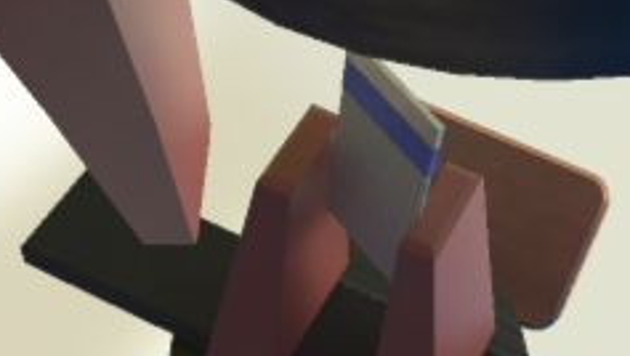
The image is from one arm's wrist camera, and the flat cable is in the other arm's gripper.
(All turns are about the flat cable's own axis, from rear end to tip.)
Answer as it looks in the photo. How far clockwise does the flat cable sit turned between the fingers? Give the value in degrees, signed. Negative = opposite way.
+26
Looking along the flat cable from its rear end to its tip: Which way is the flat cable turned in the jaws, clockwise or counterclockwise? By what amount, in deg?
Counterclockwise, 26°
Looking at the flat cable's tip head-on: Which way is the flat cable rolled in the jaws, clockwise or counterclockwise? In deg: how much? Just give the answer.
Clockwise, 26°
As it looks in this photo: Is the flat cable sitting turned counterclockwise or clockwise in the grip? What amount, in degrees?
Clockwise, 26°
